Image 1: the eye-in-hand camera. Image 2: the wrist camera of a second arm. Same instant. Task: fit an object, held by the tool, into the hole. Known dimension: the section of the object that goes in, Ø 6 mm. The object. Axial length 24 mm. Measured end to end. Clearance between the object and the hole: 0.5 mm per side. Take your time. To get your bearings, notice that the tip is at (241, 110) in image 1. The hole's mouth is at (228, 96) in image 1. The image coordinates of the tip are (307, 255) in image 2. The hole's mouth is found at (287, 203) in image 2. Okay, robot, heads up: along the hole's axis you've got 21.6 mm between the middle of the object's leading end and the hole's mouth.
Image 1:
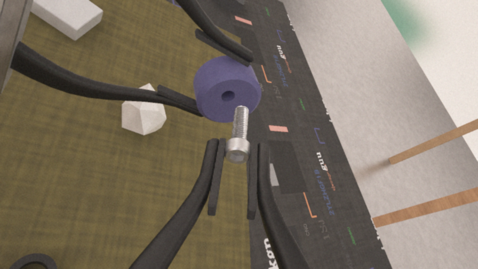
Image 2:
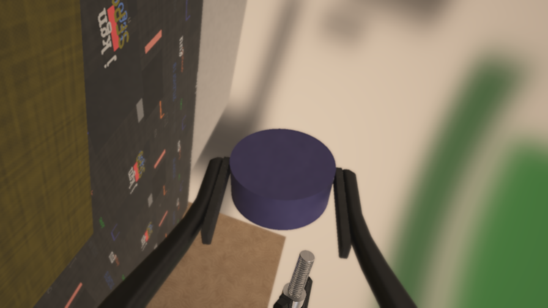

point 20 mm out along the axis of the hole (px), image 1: (236, 126)
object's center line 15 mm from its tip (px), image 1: (239, 137)
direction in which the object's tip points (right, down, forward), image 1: [0.07, -0.73, 0.68]
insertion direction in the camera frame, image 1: [-0.22, -0.74, 0.64]
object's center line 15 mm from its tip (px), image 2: (297, 284)
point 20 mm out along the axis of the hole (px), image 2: (283, 238)
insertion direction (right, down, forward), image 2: [0.05, -0.75, -0.65]
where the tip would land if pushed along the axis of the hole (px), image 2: (315, 218)
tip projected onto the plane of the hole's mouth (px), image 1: (231, 78)

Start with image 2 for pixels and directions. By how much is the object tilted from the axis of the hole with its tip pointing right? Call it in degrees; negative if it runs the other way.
+7

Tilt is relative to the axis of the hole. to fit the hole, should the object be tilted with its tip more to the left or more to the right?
left

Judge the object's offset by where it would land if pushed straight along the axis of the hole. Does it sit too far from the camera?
No.

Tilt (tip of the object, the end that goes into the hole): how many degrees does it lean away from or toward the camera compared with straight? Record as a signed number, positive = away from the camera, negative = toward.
16°

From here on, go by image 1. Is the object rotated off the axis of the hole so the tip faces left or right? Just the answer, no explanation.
right

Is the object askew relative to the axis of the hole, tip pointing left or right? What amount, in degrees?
16° right
